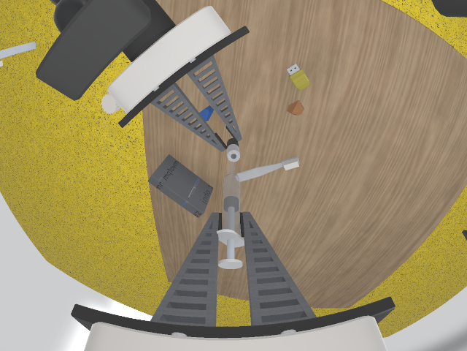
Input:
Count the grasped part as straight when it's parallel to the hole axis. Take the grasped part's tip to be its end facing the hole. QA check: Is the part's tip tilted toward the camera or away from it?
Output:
The tip is tilted 18.0° toward the camera.
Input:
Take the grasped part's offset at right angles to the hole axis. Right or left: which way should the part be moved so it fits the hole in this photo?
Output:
right
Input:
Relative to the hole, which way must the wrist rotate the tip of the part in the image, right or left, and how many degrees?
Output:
Left, 3.3 degrees
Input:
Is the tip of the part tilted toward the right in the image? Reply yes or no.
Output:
yes
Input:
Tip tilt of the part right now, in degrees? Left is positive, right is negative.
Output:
-3.3°
